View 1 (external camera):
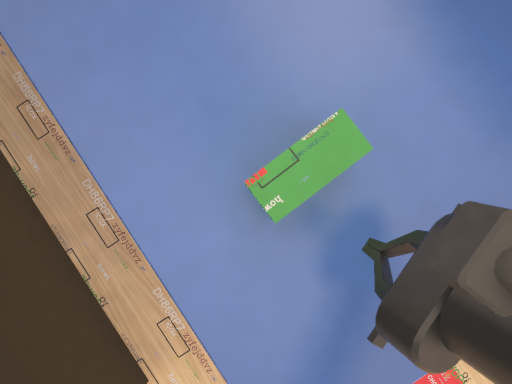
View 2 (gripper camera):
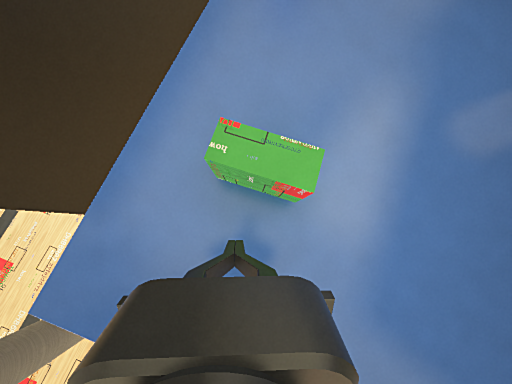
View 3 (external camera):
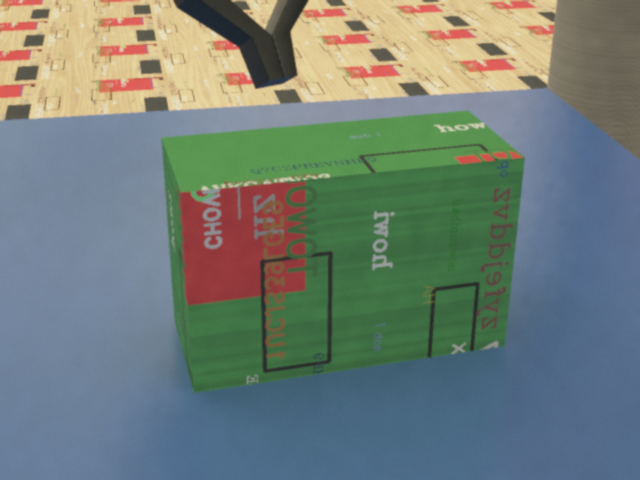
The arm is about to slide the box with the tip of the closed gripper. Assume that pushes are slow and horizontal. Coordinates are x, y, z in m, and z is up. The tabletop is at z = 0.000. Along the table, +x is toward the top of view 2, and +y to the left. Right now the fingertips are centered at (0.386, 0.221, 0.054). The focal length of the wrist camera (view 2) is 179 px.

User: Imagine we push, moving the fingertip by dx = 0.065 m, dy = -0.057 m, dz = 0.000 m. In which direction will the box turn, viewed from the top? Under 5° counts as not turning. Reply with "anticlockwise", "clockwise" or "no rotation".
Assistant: anticlockwise

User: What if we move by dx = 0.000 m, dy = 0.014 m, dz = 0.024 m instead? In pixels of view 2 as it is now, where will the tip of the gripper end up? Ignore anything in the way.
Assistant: (211, 251)
